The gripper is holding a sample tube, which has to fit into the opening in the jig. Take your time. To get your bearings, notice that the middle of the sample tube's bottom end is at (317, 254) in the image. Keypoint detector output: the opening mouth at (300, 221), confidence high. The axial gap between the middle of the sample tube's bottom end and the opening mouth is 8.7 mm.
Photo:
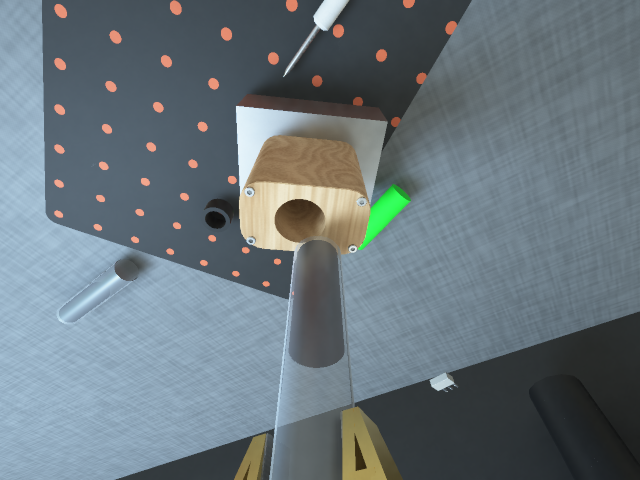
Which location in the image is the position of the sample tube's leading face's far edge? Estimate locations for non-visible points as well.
(316, 270)

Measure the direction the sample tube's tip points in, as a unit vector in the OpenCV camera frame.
[0.00, -0.57, 0.82]

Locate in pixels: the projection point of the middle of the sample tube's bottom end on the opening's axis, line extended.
(299, 231)

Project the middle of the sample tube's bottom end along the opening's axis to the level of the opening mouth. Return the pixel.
(317, 243)

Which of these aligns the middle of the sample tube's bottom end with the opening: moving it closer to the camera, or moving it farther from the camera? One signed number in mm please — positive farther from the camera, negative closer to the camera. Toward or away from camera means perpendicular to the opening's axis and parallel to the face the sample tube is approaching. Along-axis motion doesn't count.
-12.7

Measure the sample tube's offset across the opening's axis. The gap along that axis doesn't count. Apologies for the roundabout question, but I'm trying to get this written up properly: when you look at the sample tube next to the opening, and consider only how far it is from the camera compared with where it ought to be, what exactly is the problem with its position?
It's too far from the camera

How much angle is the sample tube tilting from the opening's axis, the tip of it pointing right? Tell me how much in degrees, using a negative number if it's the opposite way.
0
